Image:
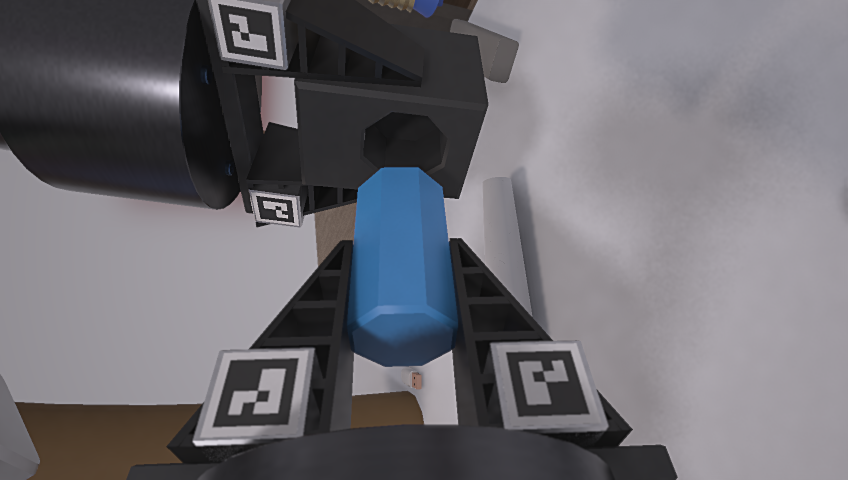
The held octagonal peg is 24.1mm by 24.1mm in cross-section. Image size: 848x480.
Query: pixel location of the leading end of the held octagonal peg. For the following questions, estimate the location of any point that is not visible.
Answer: (400, 198)
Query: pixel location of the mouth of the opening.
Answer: (404, 149)
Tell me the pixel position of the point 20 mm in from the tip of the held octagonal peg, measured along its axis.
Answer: (401, 247)
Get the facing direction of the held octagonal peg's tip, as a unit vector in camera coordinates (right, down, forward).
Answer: [-0.04, -0.72, 0.69]
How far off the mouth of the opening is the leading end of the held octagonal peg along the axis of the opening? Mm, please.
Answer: 15 mm
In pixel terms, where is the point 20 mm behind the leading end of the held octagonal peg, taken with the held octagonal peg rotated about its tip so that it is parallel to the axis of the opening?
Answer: (399, 252)
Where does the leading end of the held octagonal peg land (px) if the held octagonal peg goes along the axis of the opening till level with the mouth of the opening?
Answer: (401, 164)
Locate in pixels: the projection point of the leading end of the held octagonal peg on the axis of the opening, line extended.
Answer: (404, 183)
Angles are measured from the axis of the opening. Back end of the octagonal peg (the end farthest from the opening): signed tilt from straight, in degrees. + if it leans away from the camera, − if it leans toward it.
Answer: -7°
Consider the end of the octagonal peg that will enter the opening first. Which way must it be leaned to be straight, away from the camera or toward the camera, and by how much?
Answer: Toward the camera, 7°
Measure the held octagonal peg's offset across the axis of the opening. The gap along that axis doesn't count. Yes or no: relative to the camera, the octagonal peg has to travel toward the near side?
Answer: Yes
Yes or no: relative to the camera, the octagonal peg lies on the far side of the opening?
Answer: Yes
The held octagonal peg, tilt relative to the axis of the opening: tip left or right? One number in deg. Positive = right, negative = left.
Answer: -1
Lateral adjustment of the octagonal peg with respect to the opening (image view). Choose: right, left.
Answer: Right
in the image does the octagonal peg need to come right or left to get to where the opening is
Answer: right
